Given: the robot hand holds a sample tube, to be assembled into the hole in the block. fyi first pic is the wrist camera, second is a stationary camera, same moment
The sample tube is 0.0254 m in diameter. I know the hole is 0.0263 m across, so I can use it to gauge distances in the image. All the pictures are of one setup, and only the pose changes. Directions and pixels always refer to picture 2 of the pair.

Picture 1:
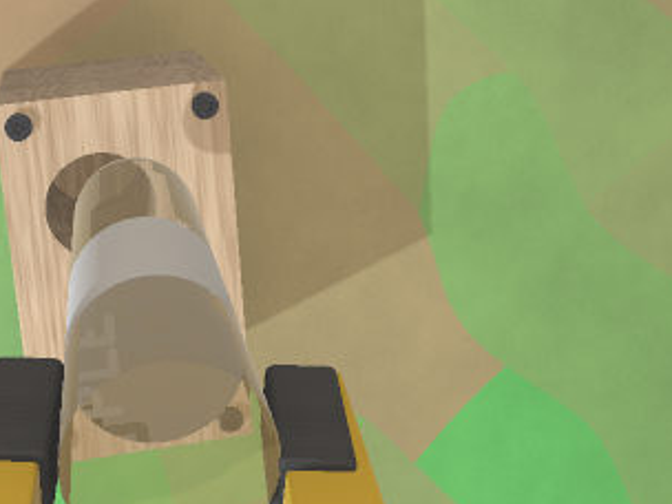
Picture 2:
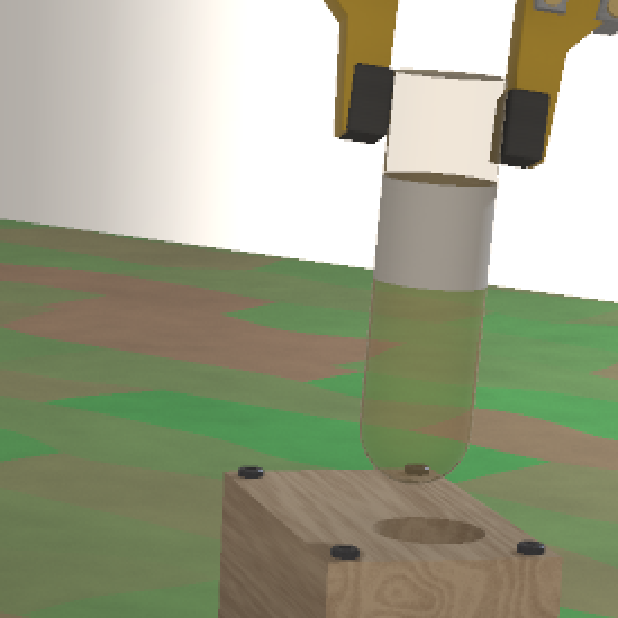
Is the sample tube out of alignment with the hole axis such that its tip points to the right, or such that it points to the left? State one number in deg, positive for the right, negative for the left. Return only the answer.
-2
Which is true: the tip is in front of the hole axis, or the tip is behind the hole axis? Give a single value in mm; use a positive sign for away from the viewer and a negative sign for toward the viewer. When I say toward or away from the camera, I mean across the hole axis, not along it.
-7.2

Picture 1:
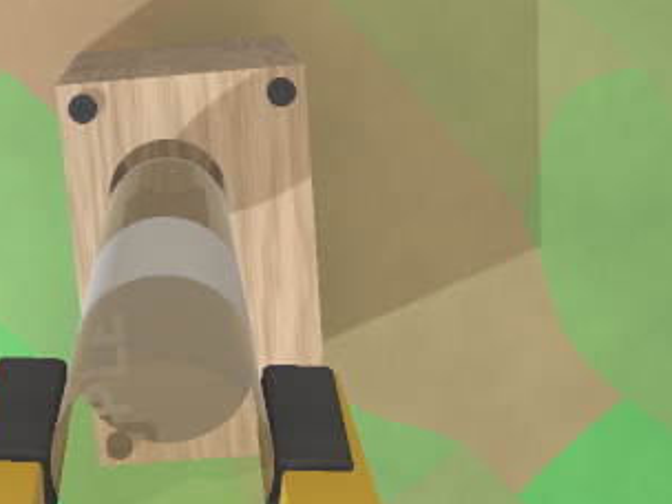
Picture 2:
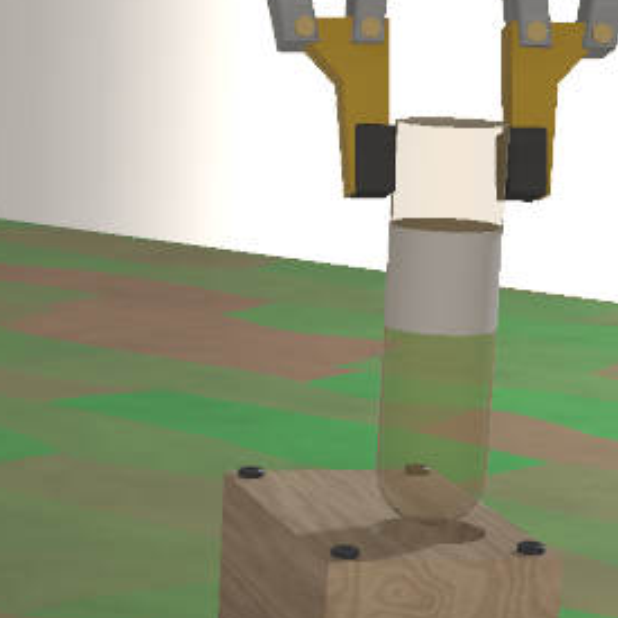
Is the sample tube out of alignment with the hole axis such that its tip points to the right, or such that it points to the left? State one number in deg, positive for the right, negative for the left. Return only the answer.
0
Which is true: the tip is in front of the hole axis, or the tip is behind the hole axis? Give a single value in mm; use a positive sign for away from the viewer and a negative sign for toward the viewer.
+0.3

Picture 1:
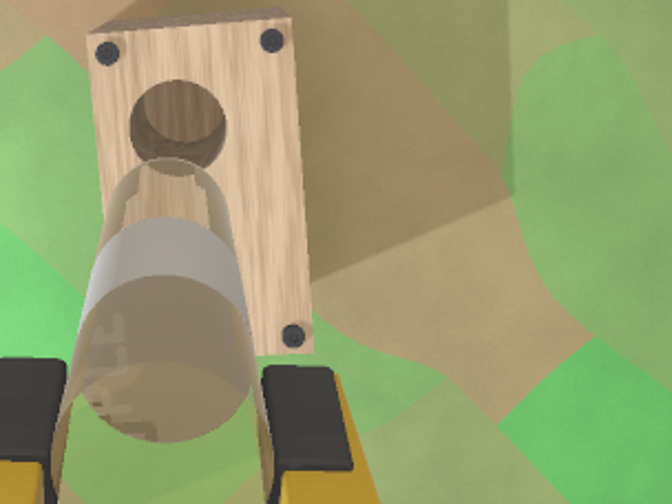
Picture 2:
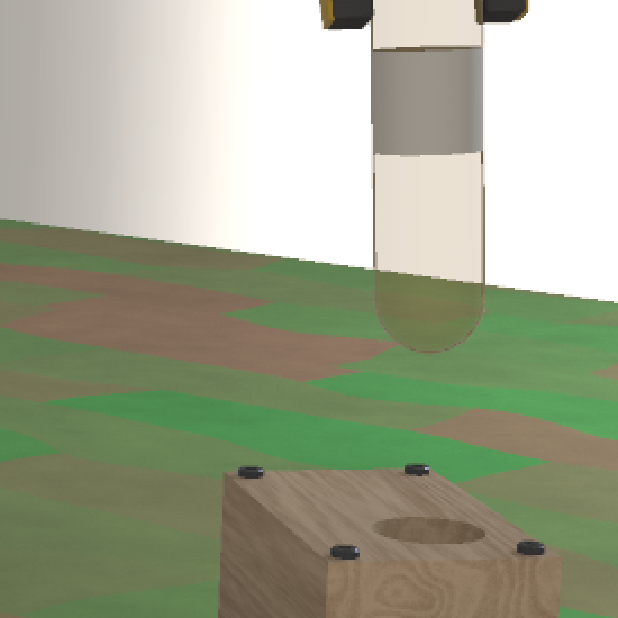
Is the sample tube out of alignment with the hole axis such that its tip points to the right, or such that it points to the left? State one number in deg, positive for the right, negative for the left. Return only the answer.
+4
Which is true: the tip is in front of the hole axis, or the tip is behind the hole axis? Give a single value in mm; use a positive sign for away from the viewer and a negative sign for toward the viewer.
+7.3
